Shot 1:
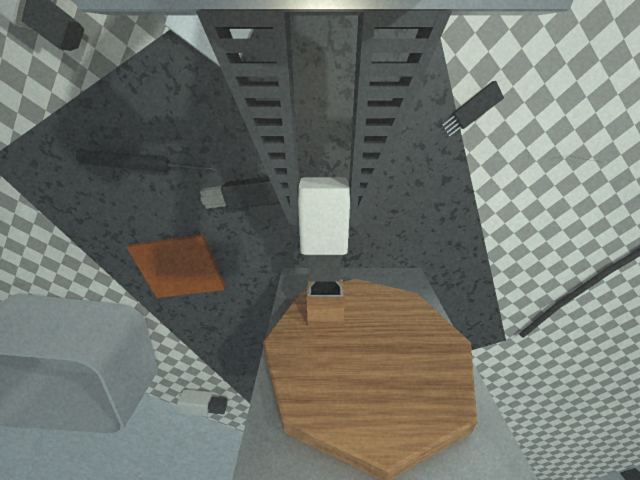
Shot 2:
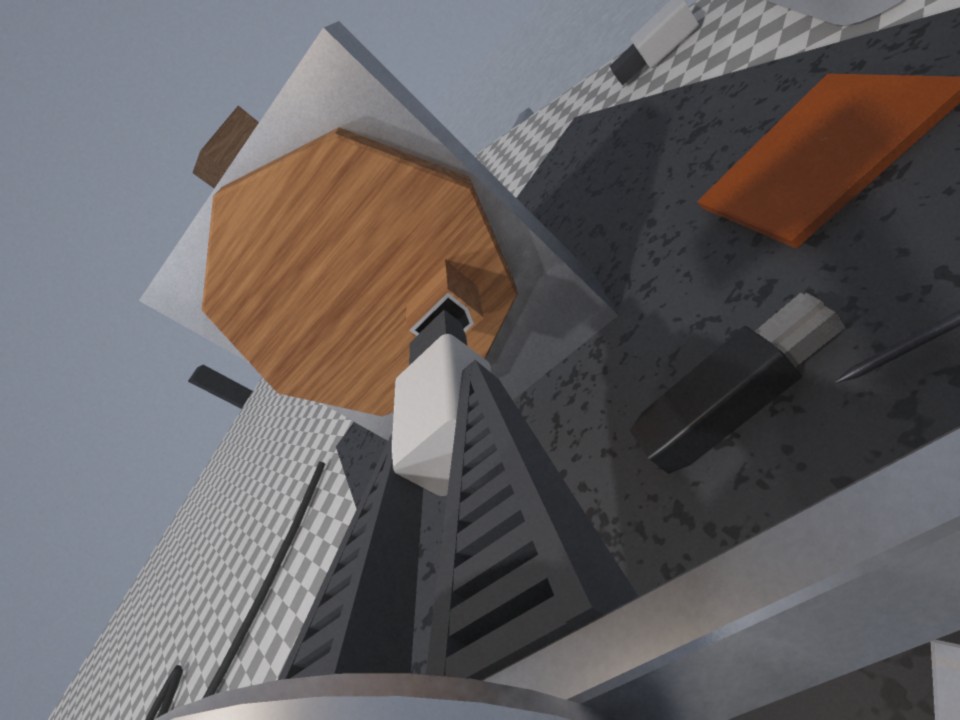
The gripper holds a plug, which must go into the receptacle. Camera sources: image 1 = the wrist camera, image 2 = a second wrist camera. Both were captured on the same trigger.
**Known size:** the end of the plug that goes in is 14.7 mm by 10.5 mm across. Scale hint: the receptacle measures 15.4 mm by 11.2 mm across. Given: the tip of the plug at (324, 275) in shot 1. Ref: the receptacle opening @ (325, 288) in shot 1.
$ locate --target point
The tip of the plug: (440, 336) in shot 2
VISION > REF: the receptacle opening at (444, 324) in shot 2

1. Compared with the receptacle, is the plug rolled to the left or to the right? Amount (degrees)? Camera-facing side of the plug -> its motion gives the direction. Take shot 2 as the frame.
0 degrees

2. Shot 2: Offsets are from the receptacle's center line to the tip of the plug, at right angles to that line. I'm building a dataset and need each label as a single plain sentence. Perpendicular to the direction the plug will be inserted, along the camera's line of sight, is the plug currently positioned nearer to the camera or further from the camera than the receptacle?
It is positioned nearer to the camera.
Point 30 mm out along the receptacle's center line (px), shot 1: (325, 238)
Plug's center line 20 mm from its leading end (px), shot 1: (324, 240)
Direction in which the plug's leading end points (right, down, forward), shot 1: [0.00, 0.87, 0.49]
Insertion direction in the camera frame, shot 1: [0.00, 0.87, 0.49]
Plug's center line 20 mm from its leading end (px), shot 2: (443, 380)
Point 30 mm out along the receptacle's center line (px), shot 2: (449, 386)
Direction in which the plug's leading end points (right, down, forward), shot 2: [-0.09, -0.60, 0.80]
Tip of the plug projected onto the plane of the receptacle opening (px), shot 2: (439, 317)
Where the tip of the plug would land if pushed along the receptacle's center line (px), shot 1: (324, 291)
